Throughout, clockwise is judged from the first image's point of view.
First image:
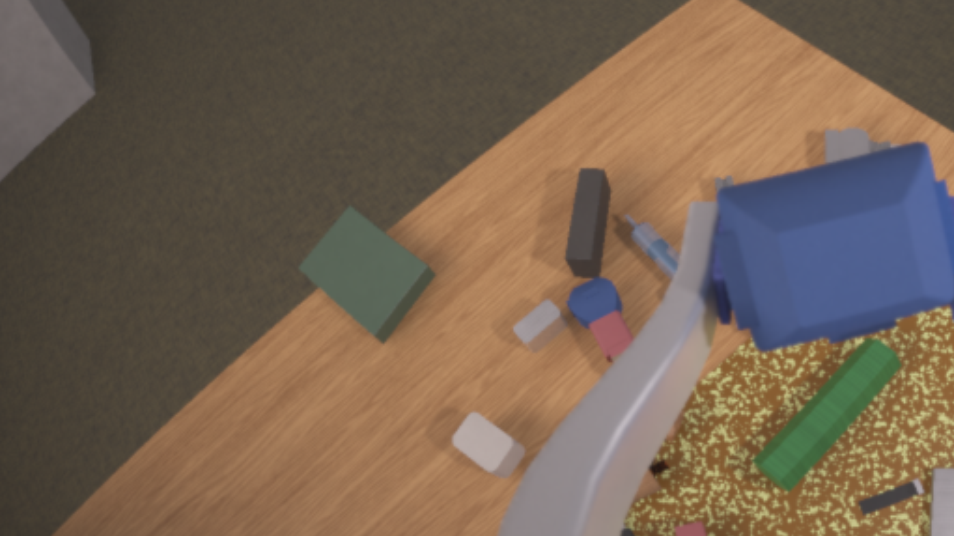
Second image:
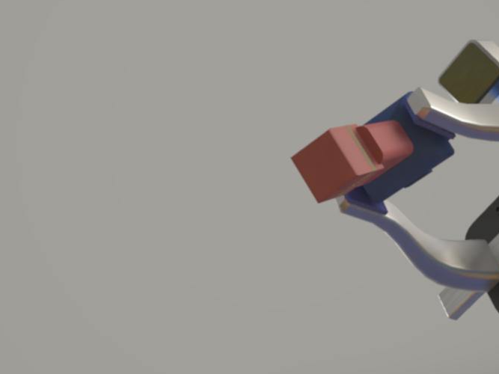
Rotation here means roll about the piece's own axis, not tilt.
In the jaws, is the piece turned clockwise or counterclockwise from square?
counterclockwise
